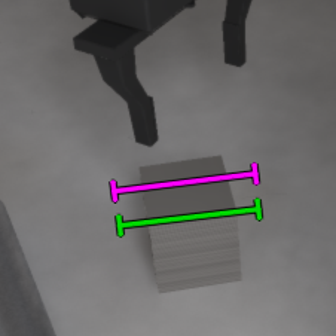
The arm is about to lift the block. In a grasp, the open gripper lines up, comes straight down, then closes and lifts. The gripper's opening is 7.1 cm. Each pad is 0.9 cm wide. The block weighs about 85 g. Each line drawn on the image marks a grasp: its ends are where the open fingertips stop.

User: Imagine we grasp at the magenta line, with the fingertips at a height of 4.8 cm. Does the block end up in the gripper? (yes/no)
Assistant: no
